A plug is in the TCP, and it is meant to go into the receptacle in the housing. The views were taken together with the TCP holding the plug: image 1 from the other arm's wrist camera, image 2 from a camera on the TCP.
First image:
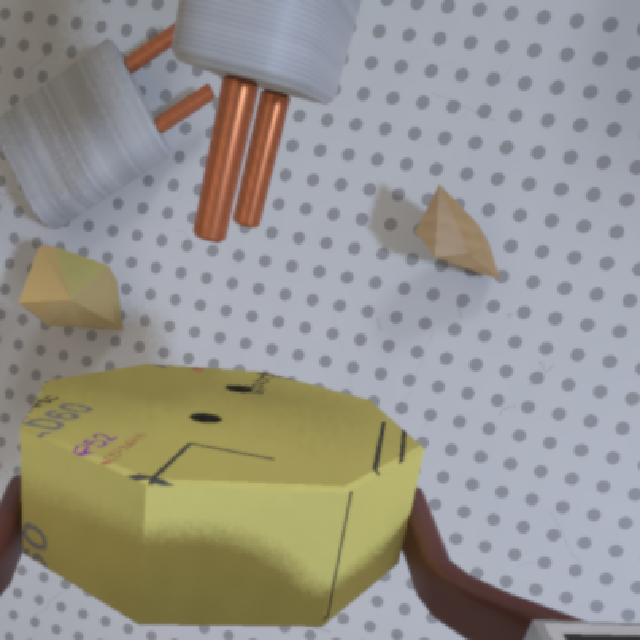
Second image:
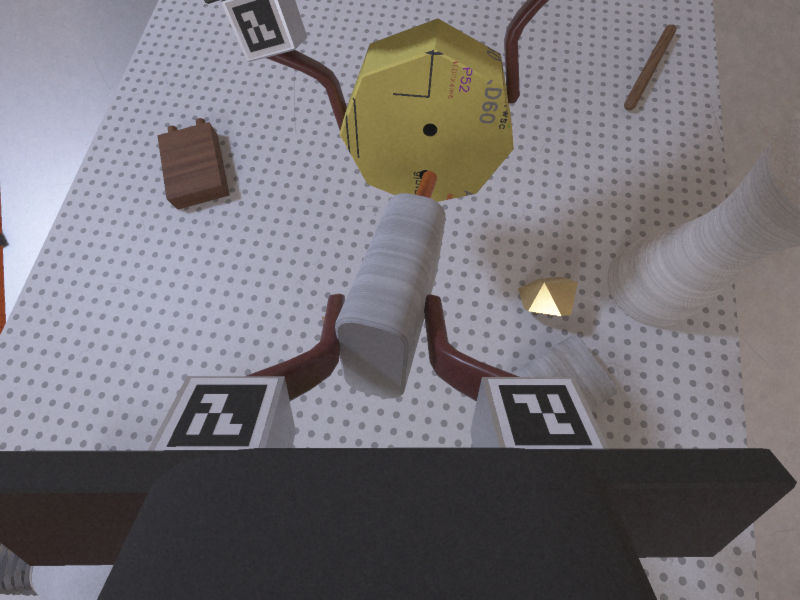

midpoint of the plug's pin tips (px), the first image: x=228, y=231
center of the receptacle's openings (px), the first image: x=223, y=402
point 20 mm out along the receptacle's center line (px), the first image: x=236, y=270
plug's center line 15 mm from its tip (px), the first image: x=254, y=112
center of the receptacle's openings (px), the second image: x=427, y=153
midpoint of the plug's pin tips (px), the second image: x=427, y=202
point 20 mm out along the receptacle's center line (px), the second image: x=424, y=193
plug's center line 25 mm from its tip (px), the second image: x=408, y=257
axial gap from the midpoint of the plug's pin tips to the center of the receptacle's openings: 25 mm
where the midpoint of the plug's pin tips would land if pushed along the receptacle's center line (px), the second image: x=431, y=150
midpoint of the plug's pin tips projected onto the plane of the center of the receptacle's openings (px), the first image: x=212, y=403

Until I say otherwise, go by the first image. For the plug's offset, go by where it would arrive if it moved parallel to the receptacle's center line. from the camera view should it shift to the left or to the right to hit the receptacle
to the right

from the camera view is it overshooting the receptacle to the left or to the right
to the left

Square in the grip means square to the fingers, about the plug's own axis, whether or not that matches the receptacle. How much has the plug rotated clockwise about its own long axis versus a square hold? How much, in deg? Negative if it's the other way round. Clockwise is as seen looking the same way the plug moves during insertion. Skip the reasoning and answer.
0.0

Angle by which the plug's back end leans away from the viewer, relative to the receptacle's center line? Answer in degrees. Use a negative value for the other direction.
-7.4

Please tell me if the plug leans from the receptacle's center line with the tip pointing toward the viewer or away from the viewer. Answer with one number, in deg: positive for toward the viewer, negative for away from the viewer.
-7.4

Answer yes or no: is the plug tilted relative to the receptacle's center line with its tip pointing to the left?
yes

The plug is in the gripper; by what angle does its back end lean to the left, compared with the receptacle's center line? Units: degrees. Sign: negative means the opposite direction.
-7.7

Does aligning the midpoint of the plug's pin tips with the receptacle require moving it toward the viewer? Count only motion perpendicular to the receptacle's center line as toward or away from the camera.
no
